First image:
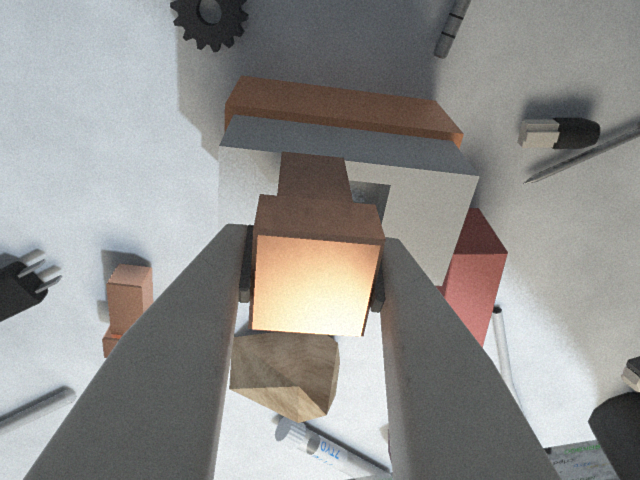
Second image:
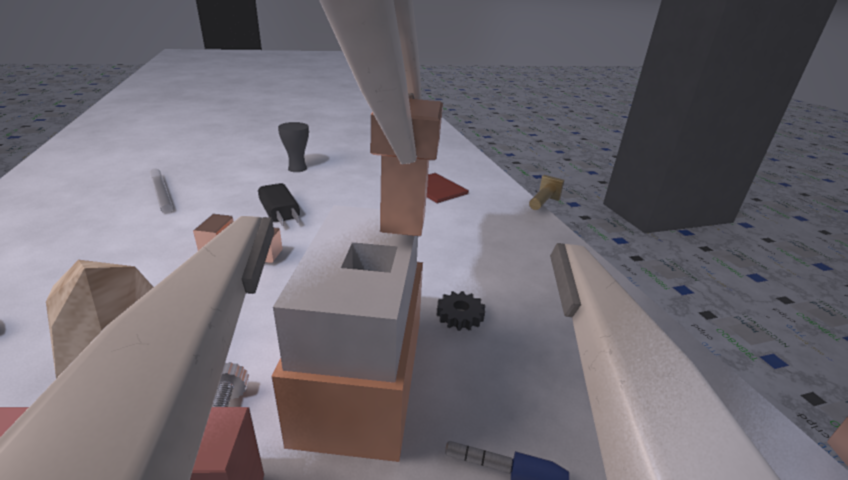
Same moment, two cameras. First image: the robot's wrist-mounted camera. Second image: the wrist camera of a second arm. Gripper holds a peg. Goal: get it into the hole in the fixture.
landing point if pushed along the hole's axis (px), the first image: (309, 171)
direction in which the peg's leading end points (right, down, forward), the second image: [-0.07, 0.85, 0.52]
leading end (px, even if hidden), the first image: (309, 182)
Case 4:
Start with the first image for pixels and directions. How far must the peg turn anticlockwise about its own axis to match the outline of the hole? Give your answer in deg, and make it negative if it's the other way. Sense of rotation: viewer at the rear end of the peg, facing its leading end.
-1
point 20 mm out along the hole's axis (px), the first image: (359, 240)
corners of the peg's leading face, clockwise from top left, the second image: (387, 214), (423, 218), (419, 236), (381, 232)
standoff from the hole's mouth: 8.0 mm
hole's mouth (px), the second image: (370, 256)
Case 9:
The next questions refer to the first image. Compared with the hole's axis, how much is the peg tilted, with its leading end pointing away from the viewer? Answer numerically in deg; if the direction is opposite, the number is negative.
1
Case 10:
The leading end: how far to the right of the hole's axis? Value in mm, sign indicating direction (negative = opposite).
-13.6
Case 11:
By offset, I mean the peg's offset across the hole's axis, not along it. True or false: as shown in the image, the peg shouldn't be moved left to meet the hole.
True
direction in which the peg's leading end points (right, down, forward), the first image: [-0.03, -0.52, 0.85]
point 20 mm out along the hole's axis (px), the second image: (369, 216)
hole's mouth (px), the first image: (353, 209)
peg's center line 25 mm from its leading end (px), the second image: (405, 175)
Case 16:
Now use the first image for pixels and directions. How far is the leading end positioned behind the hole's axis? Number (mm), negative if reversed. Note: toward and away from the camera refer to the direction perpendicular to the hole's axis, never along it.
-15.6
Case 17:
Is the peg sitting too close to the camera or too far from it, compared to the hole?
Too close
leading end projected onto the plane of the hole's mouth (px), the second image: (402, 240)
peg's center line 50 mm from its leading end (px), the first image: (312, 276)
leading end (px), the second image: (403, 225)
